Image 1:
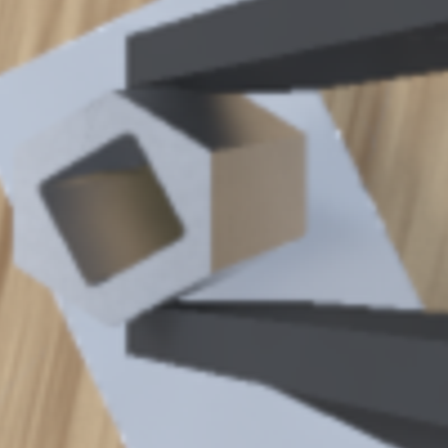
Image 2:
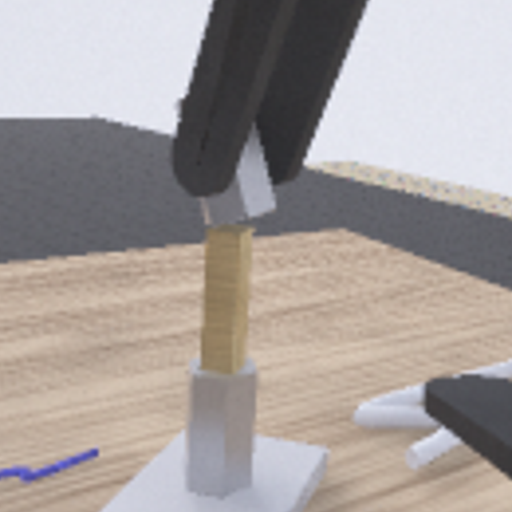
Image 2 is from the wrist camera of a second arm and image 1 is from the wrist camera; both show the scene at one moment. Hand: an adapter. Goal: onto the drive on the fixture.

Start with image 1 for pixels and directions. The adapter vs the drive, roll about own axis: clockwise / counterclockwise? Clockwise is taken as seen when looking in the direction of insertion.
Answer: counterclockwise
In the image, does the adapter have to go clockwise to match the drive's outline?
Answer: Yes.
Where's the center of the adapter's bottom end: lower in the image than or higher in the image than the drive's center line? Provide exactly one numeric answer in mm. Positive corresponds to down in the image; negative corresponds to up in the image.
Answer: -1.2
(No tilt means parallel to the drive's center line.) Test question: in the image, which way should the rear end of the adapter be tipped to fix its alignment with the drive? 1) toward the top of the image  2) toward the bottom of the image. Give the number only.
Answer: 1
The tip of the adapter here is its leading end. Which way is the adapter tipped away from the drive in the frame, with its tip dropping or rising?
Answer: rising
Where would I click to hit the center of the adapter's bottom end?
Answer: (222, 182)
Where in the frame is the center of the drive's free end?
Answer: (195, 195)
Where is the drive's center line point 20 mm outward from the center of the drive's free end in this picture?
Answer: (198, 186)
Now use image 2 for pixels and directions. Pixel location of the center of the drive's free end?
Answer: (230, 228)
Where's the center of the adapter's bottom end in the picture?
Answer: (241, 217)
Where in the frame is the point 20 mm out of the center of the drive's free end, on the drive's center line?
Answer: (234, 151)
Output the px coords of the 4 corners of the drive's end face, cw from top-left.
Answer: (205, 229), (220, 222), (254, 226), (240, 234)
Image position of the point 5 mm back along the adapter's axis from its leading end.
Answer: (236, 198)
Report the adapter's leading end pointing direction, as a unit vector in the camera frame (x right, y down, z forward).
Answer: [0.24, 0.97, 0.06]
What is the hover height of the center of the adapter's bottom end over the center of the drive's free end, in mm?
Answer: 3.2 mm
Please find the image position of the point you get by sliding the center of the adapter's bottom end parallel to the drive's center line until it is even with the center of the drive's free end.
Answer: (240, 229)
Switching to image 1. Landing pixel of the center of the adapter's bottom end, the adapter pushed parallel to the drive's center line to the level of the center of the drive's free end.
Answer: (221, 184)
